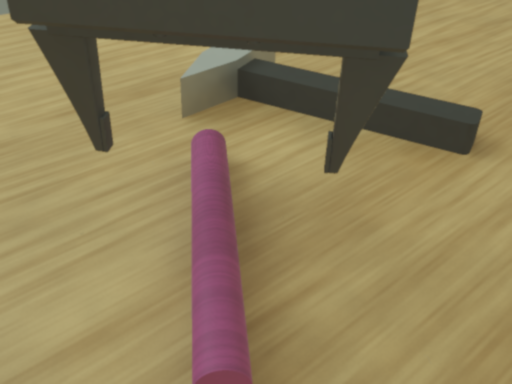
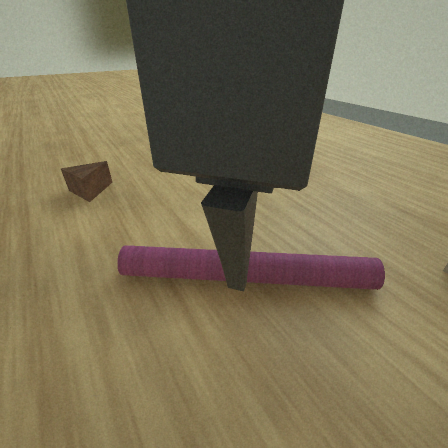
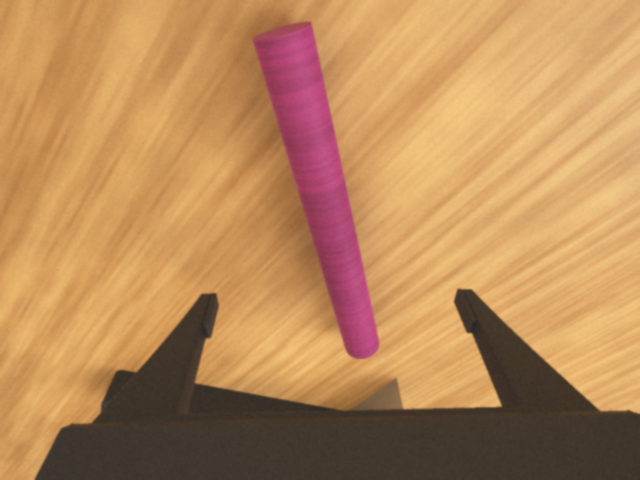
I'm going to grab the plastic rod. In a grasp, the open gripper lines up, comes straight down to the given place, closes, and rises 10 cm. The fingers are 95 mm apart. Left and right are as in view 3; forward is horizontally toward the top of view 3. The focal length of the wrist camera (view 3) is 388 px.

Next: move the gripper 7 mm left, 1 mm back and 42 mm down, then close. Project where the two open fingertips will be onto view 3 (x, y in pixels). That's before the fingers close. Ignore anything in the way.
[220, 237] and [414, 234]

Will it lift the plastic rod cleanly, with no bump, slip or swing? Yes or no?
Yes
